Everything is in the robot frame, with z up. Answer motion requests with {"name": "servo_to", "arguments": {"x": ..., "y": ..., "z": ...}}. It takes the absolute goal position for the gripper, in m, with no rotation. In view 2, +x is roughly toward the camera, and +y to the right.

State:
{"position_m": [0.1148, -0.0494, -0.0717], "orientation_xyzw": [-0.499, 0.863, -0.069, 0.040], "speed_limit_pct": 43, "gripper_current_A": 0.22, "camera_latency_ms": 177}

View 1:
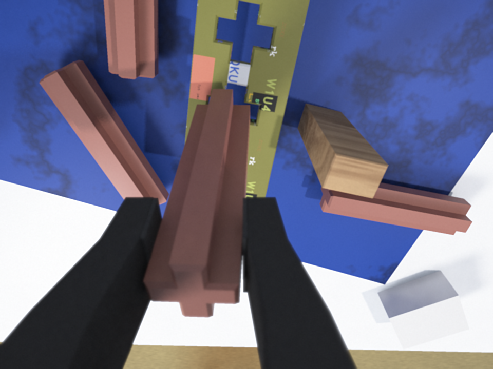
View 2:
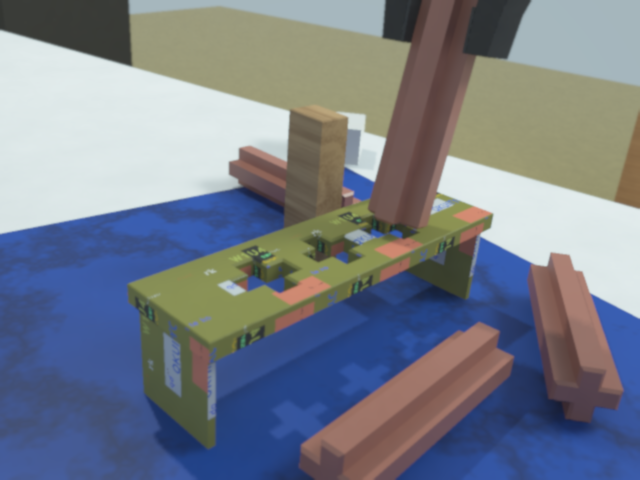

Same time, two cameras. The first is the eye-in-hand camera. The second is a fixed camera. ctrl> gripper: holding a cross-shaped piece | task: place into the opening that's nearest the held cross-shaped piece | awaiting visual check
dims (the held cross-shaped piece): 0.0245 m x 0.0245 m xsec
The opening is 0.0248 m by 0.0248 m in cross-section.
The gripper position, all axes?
[0.1148, -0.0494, -0.0717]
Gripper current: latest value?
0.22 A
